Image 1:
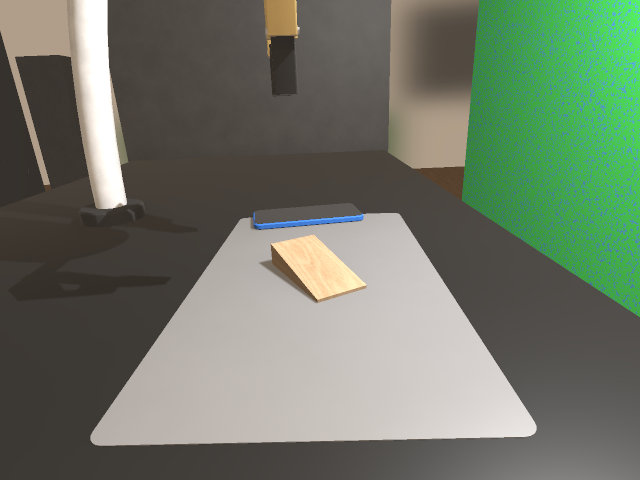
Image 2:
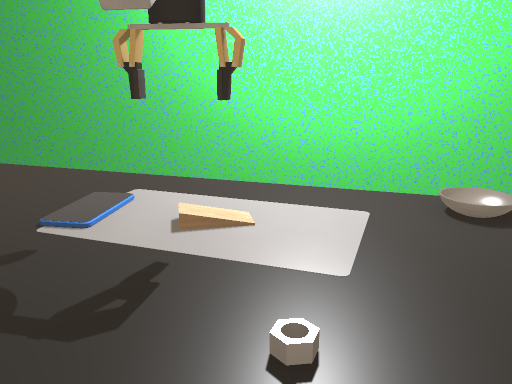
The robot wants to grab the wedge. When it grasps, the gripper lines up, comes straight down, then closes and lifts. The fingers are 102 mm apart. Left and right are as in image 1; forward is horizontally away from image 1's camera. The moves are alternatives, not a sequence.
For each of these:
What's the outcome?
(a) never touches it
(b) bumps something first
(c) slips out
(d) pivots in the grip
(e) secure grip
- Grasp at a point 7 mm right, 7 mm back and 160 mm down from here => b
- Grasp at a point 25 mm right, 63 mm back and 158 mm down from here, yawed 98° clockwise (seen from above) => c
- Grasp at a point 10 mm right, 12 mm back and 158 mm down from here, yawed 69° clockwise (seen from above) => e
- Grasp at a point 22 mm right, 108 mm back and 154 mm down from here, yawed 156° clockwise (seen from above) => a
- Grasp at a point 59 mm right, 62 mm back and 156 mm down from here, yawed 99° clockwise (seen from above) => b
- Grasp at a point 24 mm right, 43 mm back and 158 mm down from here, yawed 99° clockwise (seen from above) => c
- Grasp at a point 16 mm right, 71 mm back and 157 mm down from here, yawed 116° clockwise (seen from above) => c
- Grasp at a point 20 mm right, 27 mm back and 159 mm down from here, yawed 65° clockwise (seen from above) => e
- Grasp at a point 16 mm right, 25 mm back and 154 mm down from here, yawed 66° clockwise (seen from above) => e
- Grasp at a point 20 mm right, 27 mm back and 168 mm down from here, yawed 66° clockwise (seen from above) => b
